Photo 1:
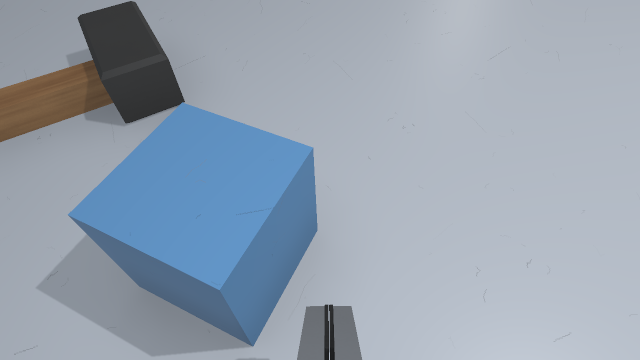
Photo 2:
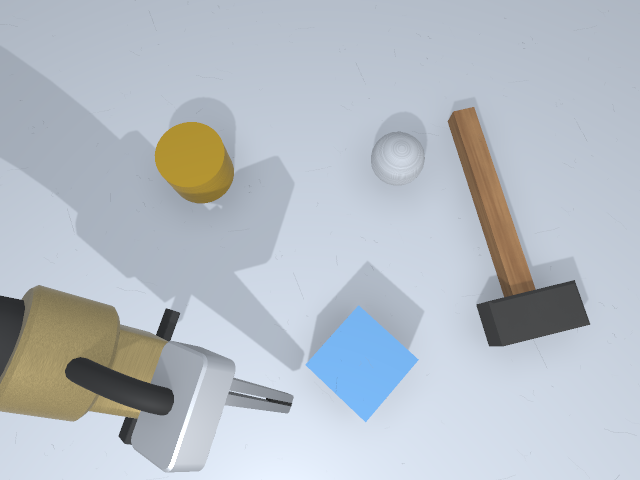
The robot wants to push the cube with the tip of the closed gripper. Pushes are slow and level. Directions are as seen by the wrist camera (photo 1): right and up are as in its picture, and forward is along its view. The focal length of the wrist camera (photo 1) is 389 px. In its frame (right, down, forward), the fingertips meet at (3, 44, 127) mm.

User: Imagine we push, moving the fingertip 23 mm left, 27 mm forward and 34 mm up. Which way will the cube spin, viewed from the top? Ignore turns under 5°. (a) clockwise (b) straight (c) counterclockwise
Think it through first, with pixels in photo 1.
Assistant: The push goes from (328, 314) to (270, 204).
In photo 1, it goes mostly up.
The center of mass is at (217, 224). Projected to the push's height, it's at (206, 198).
The push's line passes right of the center of mass.
Pushing up, right of the center of mass, turns it counterclockwise.
Answer: c
